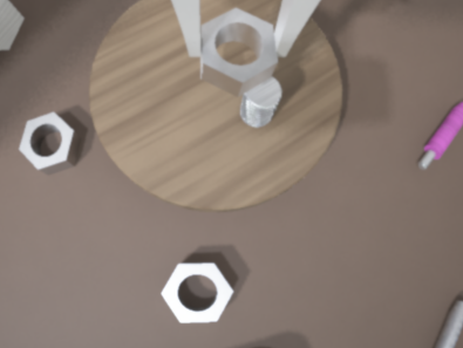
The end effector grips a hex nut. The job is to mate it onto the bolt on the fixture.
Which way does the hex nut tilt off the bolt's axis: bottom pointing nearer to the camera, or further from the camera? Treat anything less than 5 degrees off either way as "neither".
neither
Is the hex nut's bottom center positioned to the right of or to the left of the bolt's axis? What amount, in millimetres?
Left, 13 mm
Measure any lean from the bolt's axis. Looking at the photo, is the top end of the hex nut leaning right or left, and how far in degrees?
Right, 3°
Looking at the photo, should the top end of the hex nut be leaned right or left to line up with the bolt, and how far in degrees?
Left, 3°
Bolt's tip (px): (263, 90)
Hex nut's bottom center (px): (234, 60)
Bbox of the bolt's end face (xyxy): [246, 74, 280, 106]
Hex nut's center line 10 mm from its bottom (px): (238, 48)
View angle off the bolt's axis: 25 degrees
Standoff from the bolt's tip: 17 mm
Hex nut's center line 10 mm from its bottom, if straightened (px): (236, 47)
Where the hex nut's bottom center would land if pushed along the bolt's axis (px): (232, 80)
